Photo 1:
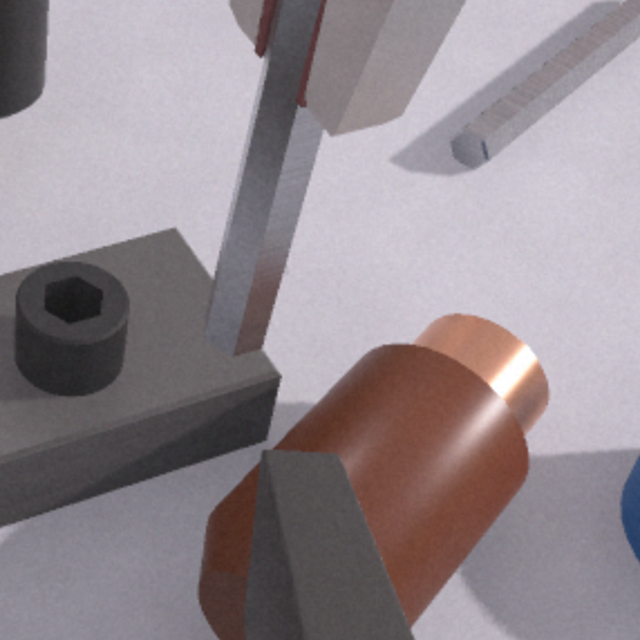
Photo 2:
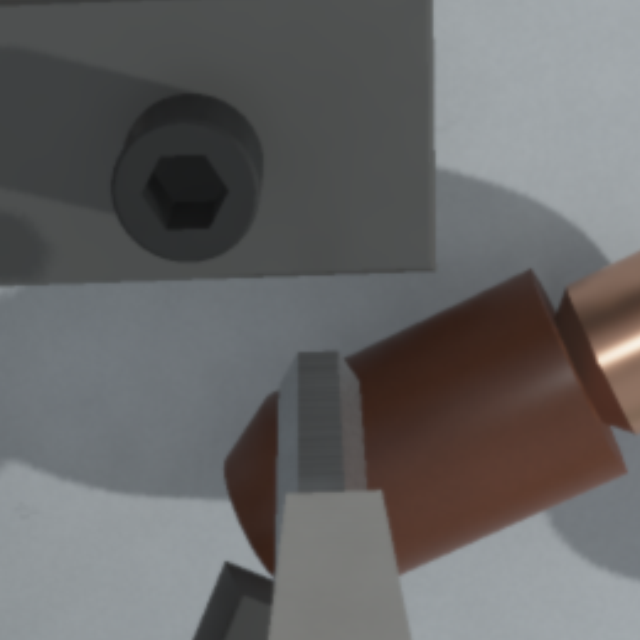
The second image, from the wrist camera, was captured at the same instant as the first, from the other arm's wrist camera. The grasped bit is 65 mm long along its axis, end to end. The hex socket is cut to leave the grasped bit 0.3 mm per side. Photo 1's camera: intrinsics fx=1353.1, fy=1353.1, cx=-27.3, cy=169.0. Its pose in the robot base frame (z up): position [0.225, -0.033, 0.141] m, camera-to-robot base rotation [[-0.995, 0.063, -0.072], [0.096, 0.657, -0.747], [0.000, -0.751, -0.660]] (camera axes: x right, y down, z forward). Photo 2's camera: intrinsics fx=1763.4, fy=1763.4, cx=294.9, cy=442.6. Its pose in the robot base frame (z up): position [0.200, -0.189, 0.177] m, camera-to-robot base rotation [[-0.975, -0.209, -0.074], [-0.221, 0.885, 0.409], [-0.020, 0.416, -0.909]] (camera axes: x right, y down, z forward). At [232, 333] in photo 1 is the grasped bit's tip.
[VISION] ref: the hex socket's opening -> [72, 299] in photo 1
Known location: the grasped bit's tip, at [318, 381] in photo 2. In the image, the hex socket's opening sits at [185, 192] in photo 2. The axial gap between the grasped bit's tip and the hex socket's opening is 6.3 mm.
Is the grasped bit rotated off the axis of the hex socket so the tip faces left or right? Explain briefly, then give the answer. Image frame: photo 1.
Tip at [232, 333]
30 mm back along its center line: [285, 127]
If it were straight, that would be at [273, 120]
The difference has a component of 12.5 px right
At about 10.87 px/mm, that's 12.5 / 10.87 = 1.1 mm
Its tail end leans asin(1.1 / 30) = 2° that way, so its tip points left
Final answer: left
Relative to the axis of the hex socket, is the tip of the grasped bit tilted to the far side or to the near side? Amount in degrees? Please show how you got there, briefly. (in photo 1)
If it were straight, the grasped bit would be seen about 43° from end-on
It's seen about 41° from end-on
Its tail end leans 43 - 41 = 2° to the near side, so its tip points to the far side
Final answer: far side, 2°
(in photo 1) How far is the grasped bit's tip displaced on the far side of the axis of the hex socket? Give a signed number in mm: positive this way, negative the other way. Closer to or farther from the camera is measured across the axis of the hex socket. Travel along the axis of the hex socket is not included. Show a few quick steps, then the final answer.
Photo 1: tip at [232, 333], hex socket at [72, 299]
Photo 2: tip at [318, 381], hex socket at [185, 192]
Let g be the gap along the axis, d the offset away from photo 1's camera, and s the offset to the right in photo 1
s ≈ 18.3 mm
In photo 1 it looks -2.3 mm out along the axis: 0.69 g + 0.72 d - 0.06 s = -2.3
In photo 2 it looks 13.0 mm out along the axis: 0.29 g - 0.93 d + 0.22 s = 13.0
Solving: g = 6.3 mm, d = -7.7 mm
Final answer: -7.7
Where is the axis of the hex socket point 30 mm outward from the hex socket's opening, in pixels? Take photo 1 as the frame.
[87, 100]
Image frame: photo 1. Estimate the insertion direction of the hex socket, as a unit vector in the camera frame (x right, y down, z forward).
[0.00, 0.75, 0.66]
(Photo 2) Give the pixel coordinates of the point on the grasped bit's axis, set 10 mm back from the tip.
[320, 430]
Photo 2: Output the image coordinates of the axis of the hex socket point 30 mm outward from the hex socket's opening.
[154, 307]
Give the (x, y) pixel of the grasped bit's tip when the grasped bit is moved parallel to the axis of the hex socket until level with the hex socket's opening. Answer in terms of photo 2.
[319, 355]
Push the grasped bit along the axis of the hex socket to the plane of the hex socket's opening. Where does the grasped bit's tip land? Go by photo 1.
[225, 371]
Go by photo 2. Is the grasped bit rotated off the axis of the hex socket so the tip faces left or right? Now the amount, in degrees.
left, 1°
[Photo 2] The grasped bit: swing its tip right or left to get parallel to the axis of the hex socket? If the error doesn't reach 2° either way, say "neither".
neither
